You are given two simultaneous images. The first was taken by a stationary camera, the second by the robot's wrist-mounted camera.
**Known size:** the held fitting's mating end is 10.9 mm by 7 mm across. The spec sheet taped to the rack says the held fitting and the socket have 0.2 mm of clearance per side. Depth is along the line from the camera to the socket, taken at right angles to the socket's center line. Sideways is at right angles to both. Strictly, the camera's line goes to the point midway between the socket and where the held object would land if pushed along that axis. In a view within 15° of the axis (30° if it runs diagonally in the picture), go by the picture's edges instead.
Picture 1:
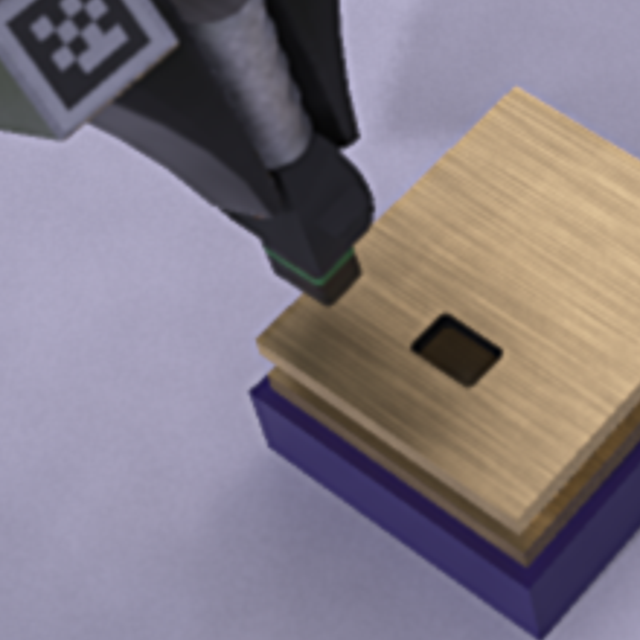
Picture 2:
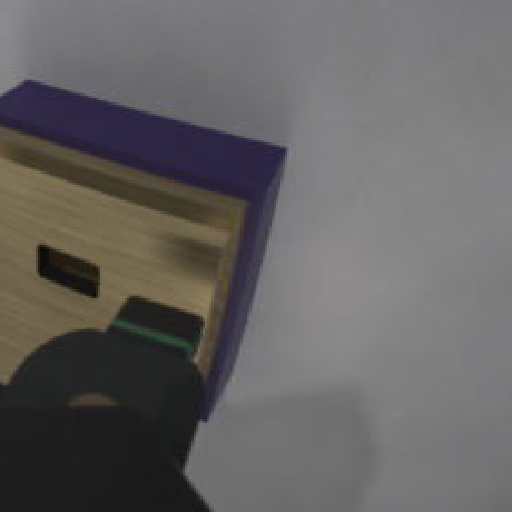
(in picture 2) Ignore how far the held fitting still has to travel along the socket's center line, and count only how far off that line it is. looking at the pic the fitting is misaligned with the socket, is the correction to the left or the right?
to the left

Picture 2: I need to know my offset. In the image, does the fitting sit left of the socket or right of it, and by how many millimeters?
Right of it, 15.6 mm

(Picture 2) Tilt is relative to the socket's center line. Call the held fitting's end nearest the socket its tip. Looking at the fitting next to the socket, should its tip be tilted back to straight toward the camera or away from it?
Its tip should be tilted back toward the camera.

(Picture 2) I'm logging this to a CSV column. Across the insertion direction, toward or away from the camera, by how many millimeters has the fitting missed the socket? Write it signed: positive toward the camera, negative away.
11.6
